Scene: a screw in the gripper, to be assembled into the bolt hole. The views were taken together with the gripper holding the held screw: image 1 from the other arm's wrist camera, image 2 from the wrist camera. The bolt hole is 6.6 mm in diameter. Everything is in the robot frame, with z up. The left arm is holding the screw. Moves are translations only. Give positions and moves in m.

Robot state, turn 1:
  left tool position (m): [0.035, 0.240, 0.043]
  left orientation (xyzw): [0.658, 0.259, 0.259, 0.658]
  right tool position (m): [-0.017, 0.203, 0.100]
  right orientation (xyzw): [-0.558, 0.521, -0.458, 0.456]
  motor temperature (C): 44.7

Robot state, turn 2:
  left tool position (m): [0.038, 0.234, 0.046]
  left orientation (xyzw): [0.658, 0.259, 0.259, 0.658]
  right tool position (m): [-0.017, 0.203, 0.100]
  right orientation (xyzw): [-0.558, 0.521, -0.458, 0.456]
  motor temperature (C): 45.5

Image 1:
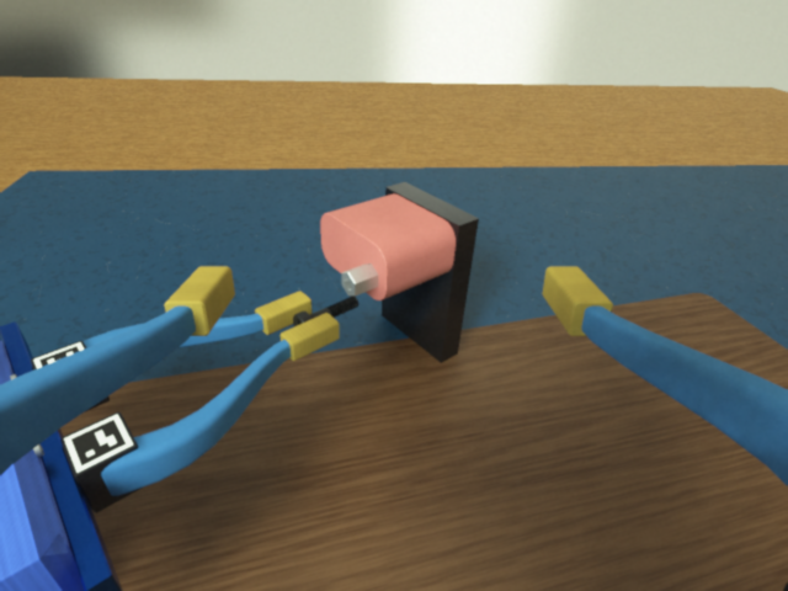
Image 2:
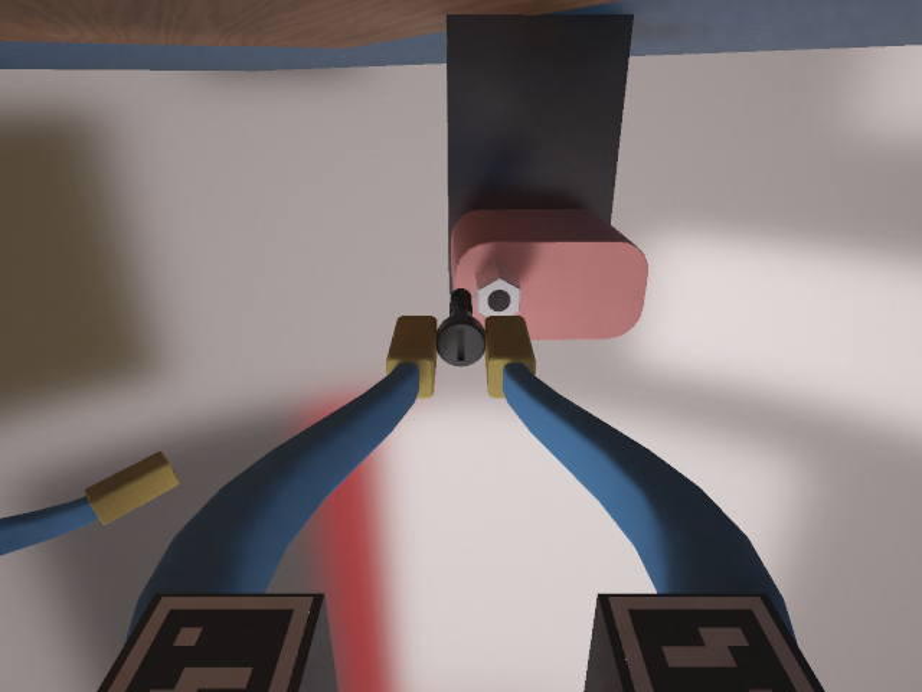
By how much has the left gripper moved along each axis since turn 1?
[0.003, -0.006, 0.003]

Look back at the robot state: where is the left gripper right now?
[0.038, 0.234, 0.046]
